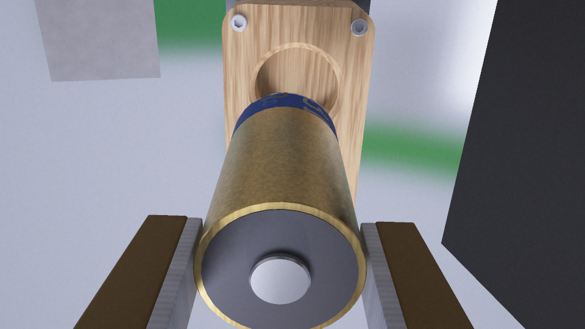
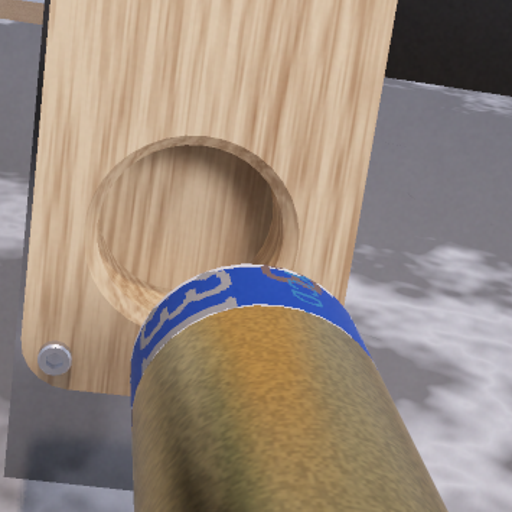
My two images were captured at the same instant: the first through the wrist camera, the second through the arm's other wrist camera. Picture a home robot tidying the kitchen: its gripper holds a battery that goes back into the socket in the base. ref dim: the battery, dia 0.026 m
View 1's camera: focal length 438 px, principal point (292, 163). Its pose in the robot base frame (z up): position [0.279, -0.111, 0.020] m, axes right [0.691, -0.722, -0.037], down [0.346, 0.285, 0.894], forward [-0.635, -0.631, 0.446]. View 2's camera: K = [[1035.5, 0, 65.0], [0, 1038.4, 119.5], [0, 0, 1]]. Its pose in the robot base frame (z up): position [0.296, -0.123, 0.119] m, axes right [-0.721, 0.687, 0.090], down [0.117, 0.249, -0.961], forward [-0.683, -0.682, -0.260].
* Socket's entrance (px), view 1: (296, 91)
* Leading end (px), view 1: (284, 141)
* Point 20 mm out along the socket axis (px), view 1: (297, 111)
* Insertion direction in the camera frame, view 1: [0.00, -0.45, 0.89]
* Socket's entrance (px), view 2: (190, 239)
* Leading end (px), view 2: (246, 371)
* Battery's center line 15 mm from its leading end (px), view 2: (265, 447)
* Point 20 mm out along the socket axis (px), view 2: (201, 295)
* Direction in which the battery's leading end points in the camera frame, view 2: [0.05, -0.26, 0.96]
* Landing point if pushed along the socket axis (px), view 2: (213, 237)
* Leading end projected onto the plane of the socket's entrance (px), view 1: (286, 92)
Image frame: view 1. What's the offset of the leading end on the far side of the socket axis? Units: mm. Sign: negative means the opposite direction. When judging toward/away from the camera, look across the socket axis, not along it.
0.5
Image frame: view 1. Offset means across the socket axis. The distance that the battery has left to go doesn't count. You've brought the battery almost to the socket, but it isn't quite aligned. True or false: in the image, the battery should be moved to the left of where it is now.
False
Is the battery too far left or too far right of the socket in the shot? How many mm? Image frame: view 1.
Left, 3.3 mm
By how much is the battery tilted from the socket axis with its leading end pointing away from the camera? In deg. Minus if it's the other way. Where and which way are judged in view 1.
0
